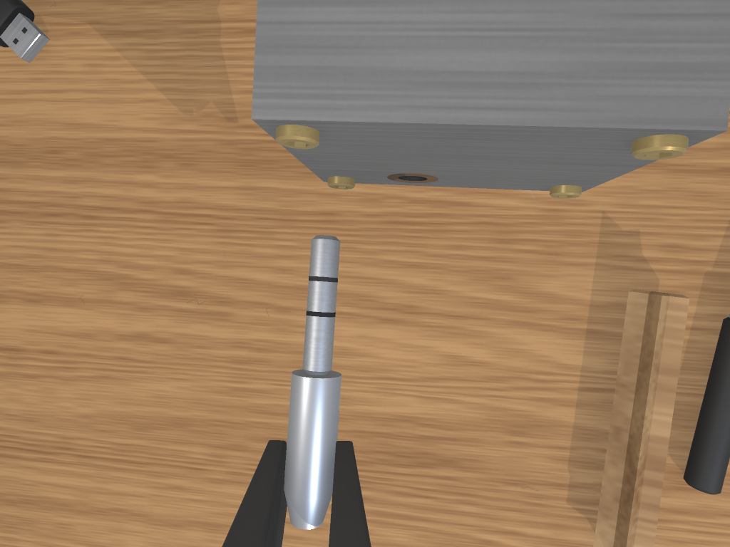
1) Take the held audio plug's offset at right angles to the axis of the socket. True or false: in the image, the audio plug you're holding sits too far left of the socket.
True
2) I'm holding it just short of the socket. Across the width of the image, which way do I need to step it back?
To the right.
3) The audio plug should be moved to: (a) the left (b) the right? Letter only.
b
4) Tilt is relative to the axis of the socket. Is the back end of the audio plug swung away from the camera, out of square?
No
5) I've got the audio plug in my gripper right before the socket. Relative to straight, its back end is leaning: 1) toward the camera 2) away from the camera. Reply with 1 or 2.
1
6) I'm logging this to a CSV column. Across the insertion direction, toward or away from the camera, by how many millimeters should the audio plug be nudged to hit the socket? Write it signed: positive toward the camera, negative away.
-5.6
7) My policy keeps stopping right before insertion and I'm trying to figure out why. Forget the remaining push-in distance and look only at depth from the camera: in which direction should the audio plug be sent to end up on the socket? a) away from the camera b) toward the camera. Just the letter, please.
a
